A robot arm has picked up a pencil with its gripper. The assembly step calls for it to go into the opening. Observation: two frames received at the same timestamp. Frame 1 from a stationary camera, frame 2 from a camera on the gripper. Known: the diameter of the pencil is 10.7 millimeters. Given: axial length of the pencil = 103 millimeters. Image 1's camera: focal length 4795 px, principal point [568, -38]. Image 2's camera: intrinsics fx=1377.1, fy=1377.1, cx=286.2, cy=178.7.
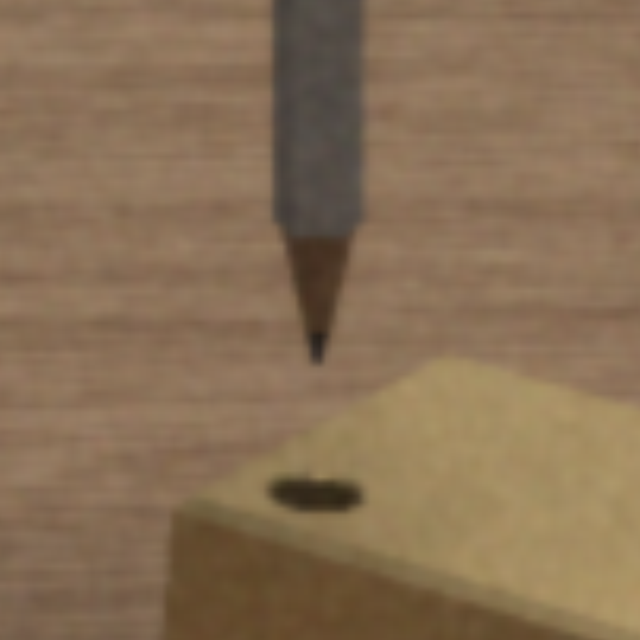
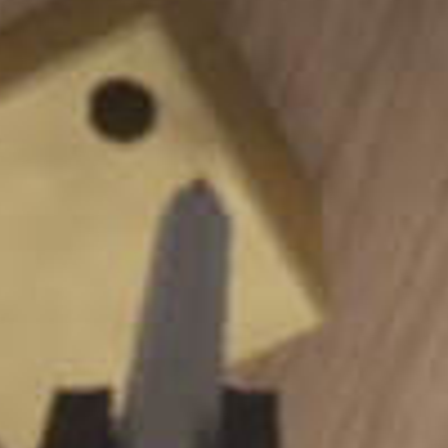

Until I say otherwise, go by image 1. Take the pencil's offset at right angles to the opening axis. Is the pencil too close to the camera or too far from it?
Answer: Too far
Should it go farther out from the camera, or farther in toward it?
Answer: Farther in toward the camera, 15 mm.
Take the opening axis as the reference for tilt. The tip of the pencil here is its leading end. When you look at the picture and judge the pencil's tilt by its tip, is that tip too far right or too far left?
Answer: The tip is too far right.
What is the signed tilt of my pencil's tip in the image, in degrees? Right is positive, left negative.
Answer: 4°
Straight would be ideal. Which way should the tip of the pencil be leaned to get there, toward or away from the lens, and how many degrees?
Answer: Toward the lens, 2°
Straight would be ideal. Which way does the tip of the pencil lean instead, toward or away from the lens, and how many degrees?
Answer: Away from the lens, 2°
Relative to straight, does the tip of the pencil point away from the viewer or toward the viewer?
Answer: away
